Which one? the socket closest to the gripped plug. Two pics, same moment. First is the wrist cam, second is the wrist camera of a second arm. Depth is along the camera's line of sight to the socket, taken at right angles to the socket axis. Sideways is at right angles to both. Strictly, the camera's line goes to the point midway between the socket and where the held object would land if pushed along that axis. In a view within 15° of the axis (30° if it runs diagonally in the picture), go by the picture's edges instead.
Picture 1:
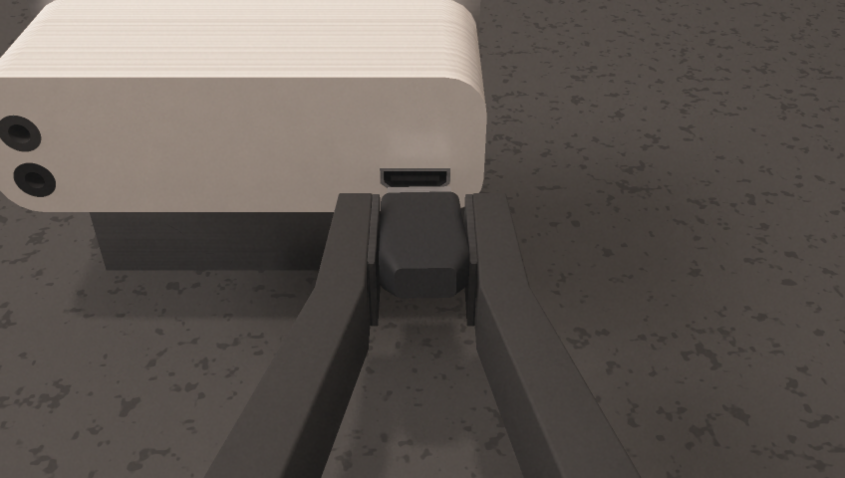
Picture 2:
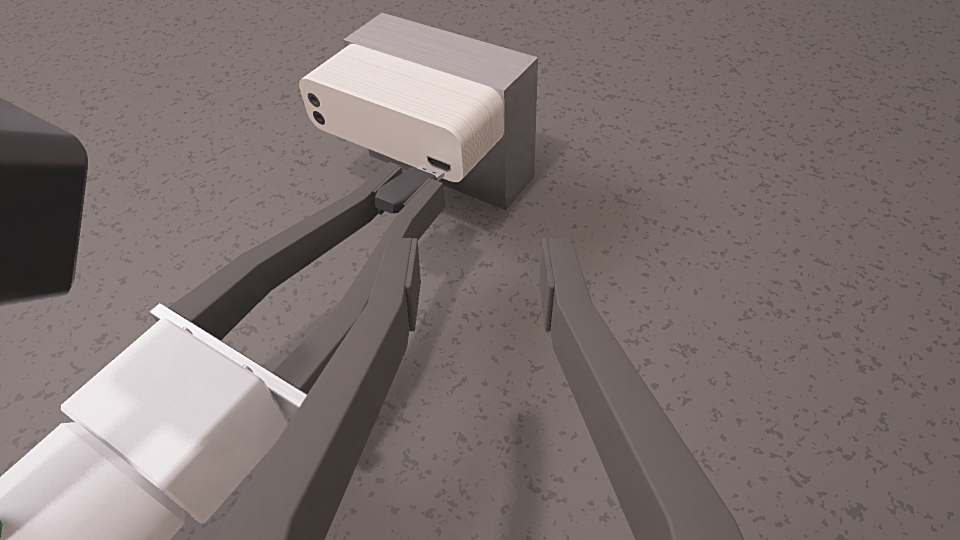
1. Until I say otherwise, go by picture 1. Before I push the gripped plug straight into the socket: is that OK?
Not yet. Tilt the gripped plug's back end 14° away from the viewer, pivoting on its tip. Move the gripped plug 0.9 mm to the left. Then push it straight in.
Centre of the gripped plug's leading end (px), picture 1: (418, 195)
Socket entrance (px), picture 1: (415, 180)
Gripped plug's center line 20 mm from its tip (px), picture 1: (421, 231)
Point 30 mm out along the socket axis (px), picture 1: (414, 263)
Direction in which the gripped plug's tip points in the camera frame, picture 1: [-0.03, -0.40, 0.91]
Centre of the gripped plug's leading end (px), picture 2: (433, 171)
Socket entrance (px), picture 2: (439, 164)
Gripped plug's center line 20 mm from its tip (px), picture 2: (411, 186)
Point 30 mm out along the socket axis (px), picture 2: (405, 197)
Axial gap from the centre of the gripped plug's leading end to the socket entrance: 6.3 mm
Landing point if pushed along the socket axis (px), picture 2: (440, 164)
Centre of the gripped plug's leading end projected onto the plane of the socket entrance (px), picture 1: (419, 180)
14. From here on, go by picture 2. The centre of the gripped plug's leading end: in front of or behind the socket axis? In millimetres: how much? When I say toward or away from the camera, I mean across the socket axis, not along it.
0.6 mm in front
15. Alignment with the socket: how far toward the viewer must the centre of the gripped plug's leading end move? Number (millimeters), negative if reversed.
-0.6
